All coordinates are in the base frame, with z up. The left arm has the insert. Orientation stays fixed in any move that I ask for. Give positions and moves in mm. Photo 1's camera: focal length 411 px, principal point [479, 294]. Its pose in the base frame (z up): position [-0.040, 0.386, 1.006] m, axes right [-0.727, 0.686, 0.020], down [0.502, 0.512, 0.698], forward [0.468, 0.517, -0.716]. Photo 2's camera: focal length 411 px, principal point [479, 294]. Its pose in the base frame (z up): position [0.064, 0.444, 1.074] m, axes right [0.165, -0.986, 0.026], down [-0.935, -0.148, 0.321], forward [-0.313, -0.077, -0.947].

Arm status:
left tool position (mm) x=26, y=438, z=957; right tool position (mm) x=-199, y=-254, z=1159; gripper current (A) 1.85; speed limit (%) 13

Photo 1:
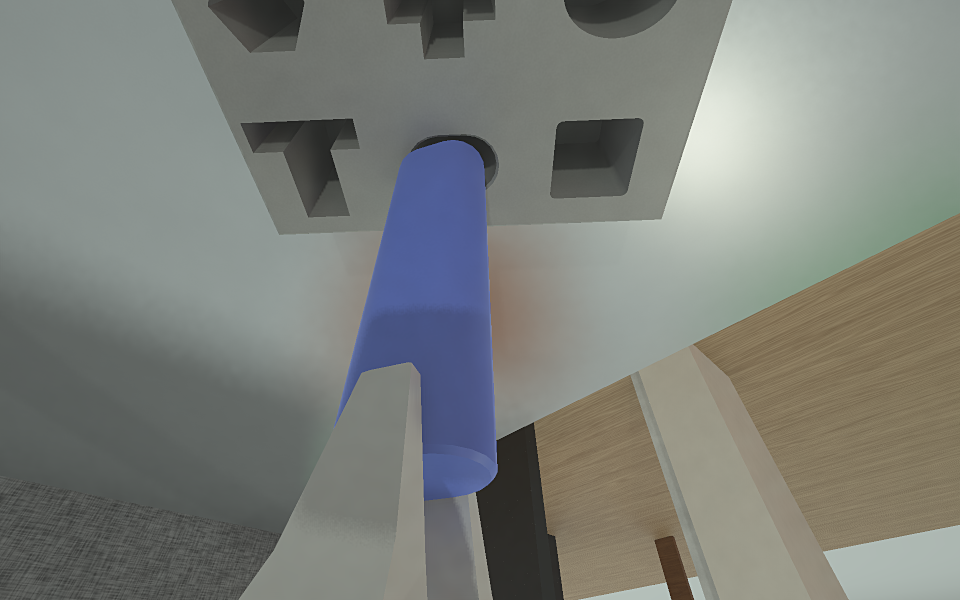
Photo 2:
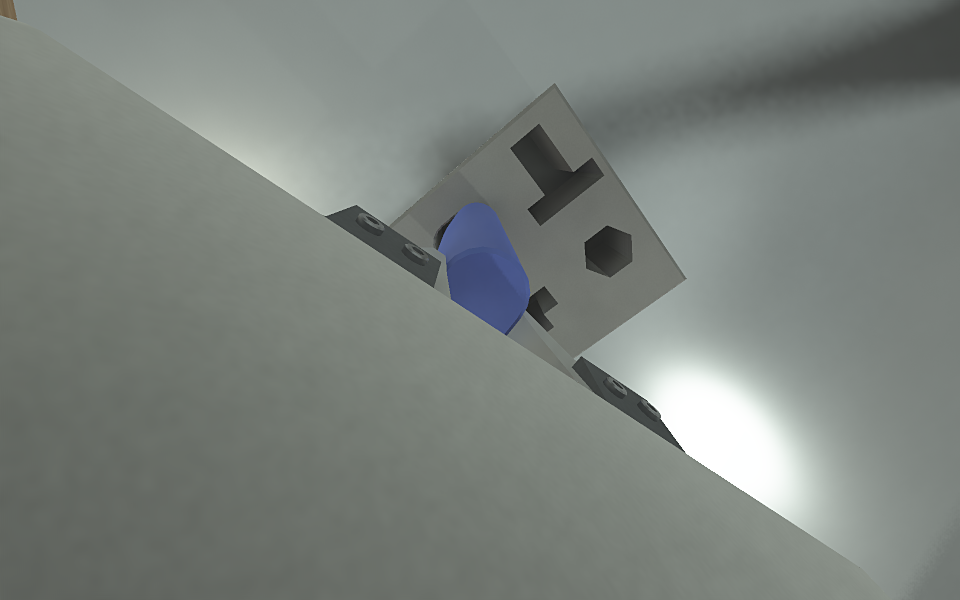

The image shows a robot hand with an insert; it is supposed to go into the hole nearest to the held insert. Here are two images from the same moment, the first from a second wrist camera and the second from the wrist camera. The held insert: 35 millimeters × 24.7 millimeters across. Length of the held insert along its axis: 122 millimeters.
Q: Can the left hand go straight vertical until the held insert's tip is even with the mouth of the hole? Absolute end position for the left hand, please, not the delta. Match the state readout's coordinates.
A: x=26, y=438, z=954
